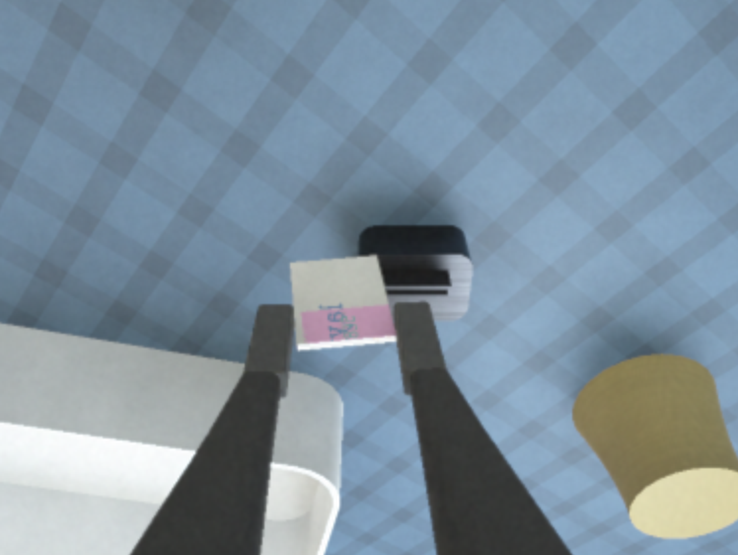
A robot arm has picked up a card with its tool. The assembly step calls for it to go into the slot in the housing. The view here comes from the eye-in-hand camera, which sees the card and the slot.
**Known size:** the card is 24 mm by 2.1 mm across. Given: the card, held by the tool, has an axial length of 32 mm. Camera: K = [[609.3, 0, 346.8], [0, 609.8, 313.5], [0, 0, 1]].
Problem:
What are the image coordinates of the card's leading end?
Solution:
(333, 261)

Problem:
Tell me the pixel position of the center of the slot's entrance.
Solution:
(414, 291)

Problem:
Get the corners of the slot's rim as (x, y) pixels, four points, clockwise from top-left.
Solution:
(381, 289), (448, 288), (447, 294), (381, 295)

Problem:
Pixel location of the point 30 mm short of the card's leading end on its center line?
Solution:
(345, 337)

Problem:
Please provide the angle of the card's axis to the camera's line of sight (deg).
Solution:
38°

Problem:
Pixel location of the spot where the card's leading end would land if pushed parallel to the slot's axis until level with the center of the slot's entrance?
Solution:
(338, 192)

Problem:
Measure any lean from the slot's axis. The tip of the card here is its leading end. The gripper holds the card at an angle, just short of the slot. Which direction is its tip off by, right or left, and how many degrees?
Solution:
Left, 8 degrees

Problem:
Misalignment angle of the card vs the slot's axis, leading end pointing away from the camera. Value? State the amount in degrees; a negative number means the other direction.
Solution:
-5

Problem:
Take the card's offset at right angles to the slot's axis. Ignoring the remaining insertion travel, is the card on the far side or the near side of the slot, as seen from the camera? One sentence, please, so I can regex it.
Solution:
It is on the near side.

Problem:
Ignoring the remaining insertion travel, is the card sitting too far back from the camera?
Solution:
No.

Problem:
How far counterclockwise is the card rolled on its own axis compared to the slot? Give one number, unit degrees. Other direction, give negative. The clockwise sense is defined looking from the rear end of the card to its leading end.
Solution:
0
